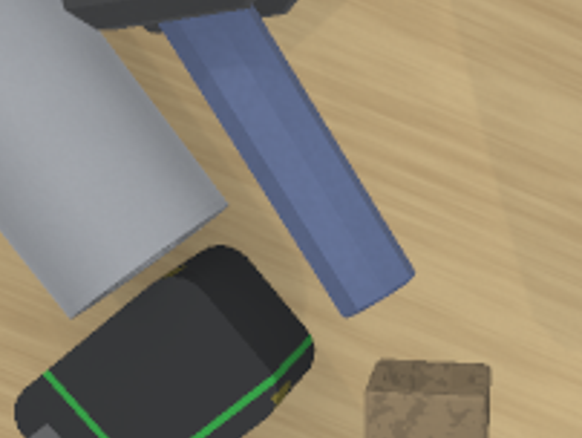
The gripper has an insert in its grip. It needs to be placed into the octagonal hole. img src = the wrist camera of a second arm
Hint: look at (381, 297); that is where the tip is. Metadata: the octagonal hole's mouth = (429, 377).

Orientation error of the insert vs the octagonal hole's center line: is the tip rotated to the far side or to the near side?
Near side
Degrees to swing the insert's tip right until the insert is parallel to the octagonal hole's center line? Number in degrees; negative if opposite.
-33
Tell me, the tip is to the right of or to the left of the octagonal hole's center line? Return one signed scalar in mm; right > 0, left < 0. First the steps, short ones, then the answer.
Tip at (381, 297), octagonal hole at (429, 377)
Gap along the axis ≈ 8.2 mm
Pushed straight in, it lands at (380, 375)
Its miss has a component of 49.3 px left
Scale that way ≈ 9.78 px/mm
Offset = 49.3 / 9.78 = 5.0 mm
So: -5.0
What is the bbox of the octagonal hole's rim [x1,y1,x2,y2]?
[383, 363, 475, 391]
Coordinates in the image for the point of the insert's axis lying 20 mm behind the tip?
(271, 120)
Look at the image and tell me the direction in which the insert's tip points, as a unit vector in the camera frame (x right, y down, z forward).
[0.51, 0.83, 0.24]
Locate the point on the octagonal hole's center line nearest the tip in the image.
(431, 299)
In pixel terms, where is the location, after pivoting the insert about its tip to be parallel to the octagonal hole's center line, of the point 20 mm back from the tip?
(382, 92)
